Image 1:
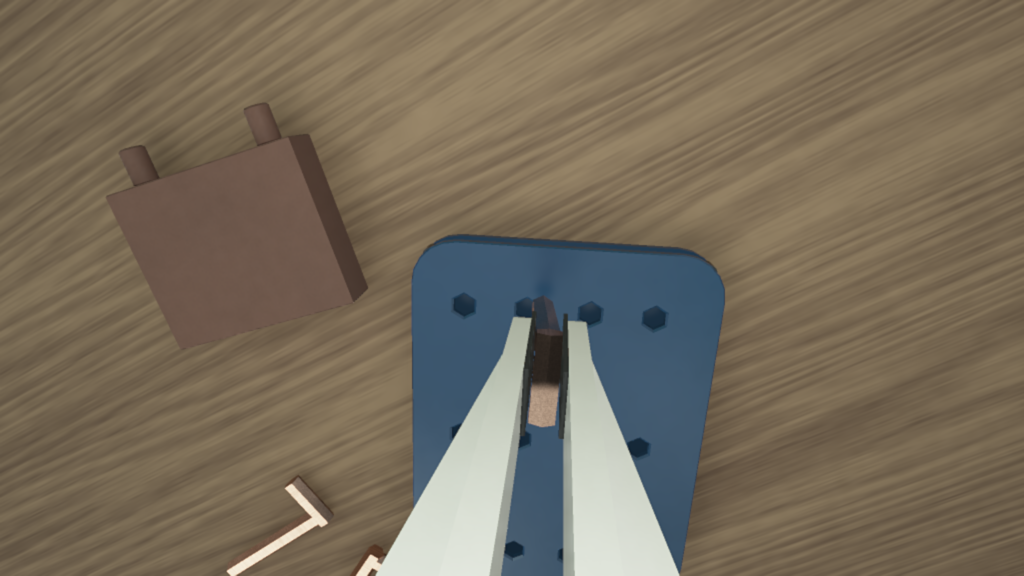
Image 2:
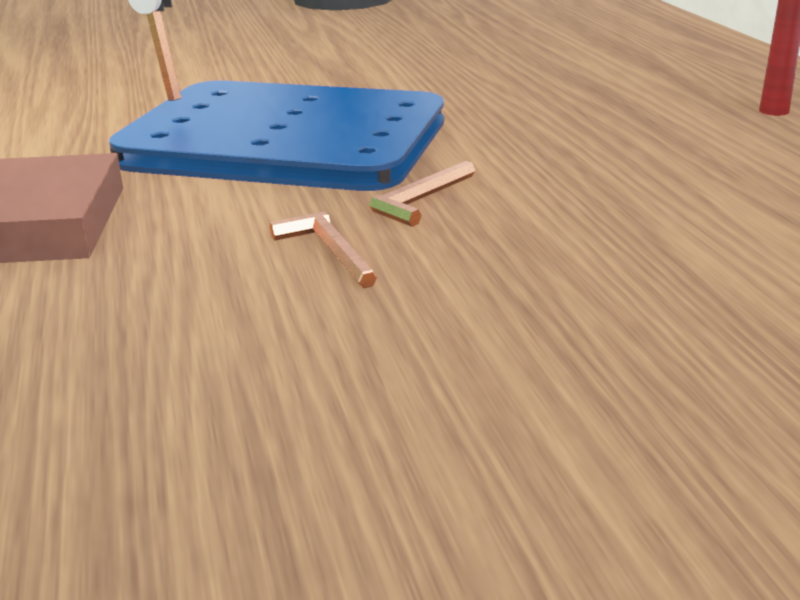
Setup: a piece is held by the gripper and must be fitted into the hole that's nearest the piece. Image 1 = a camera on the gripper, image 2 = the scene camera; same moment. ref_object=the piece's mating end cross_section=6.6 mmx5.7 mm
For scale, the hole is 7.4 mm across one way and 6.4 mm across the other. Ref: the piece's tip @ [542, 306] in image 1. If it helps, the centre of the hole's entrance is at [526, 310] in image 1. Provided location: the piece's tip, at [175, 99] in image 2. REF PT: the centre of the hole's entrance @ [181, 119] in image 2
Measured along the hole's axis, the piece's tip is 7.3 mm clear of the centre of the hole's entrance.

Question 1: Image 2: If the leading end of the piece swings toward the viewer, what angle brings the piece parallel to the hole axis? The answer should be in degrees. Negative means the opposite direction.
-7
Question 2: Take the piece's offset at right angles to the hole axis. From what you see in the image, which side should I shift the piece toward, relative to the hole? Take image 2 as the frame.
The right
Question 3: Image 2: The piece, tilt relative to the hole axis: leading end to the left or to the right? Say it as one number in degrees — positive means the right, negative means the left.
+6
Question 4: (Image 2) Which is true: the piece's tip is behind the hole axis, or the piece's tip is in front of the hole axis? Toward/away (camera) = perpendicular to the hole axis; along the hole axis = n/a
behind
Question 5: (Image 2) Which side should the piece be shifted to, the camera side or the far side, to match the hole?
The camera side, 6.2 mm.
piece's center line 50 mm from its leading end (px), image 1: [549, 350]
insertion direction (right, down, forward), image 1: [0.08, -0.31, 0.95]
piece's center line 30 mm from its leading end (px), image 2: [157, 28]
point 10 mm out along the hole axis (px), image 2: [178, 97]
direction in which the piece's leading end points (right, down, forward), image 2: [0.16, 0.90, 0.40]
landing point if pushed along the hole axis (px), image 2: [177, 115]
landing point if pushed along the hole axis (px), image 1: [543, 298]
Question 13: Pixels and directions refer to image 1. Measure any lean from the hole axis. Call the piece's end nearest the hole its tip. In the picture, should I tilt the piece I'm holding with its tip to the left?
No
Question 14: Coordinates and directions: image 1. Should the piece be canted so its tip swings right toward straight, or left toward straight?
Right
